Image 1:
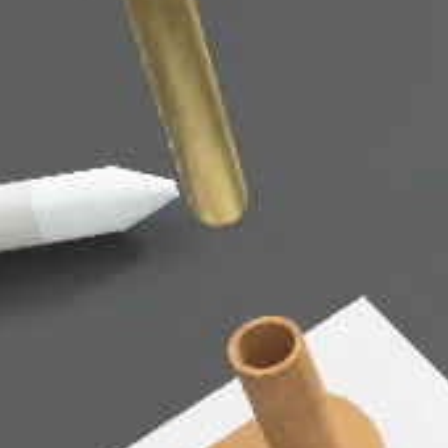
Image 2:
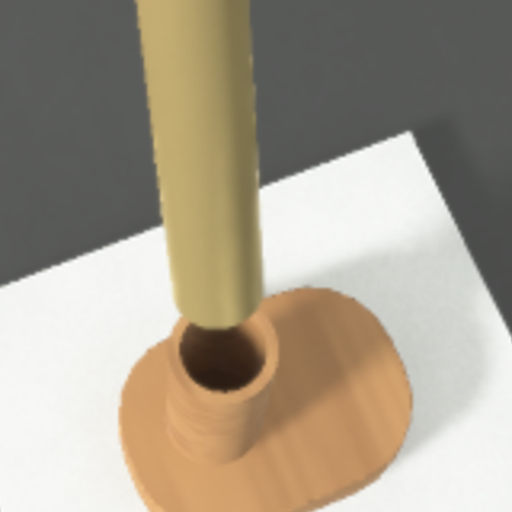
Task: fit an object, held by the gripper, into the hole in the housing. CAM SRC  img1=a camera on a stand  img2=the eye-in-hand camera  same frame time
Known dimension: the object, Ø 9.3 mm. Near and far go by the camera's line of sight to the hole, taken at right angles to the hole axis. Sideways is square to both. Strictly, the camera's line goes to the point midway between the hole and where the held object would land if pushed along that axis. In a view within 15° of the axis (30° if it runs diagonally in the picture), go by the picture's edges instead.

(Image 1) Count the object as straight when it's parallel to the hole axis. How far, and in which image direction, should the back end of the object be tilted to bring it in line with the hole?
2.7° to the left
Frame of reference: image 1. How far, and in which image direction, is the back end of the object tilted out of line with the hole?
2.7° to the right
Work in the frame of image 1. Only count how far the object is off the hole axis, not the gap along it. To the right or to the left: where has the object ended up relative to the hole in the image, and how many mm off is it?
To the right, 2.2 mm
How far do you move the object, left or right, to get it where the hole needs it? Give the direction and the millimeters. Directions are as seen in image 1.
2.2 mm left
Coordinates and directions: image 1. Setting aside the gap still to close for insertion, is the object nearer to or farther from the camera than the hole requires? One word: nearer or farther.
farther
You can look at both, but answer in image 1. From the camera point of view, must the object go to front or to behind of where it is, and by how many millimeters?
To front, 3.1 mm
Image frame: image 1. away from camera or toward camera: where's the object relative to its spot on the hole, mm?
away from camera, 3.1 mm
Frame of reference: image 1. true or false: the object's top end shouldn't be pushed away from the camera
false
